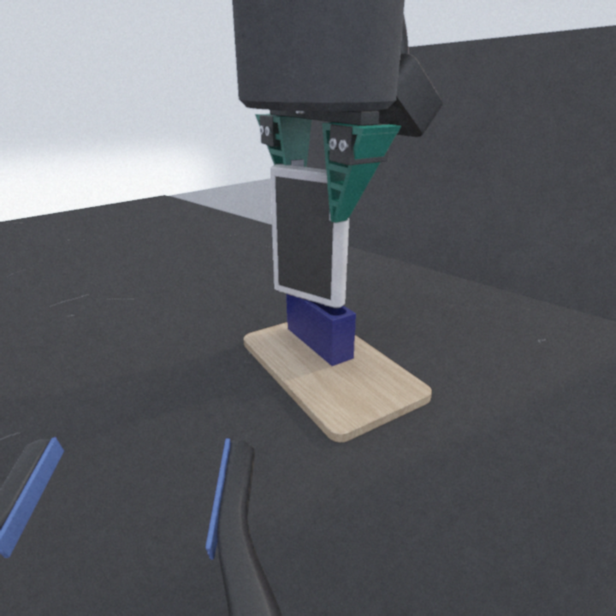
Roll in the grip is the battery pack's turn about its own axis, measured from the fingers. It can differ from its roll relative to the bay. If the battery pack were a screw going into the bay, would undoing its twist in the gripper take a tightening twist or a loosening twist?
It would take a tightening twist of 25 degrees.
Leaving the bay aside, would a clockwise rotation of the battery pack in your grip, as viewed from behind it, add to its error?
No
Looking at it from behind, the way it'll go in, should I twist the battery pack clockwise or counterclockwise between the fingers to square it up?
clockwise
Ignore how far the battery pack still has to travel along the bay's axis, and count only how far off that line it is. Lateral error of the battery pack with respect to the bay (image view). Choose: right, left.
Left
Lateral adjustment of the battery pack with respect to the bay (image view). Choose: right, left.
Right
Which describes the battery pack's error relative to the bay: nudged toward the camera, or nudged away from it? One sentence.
It's nudged away from the camera.
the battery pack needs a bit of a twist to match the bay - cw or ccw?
cw
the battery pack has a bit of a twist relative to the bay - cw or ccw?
ccw
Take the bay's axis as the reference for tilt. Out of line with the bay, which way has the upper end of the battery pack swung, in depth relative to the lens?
Toward the lens
